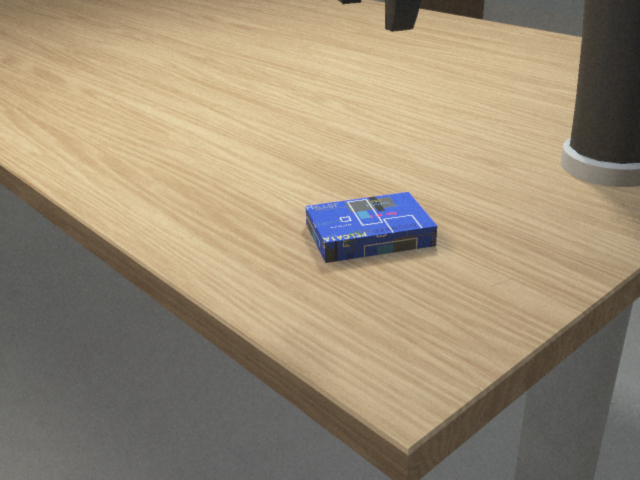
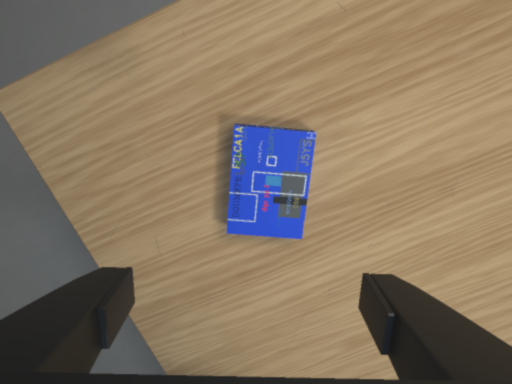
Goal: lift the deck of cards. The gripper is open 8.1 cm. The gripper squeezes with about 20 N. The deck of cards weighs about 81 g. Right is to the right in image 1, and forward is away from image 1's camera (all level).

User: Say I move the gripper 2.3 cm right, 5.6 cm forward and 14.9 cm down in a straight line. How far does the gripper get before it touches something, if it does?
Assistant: All the way
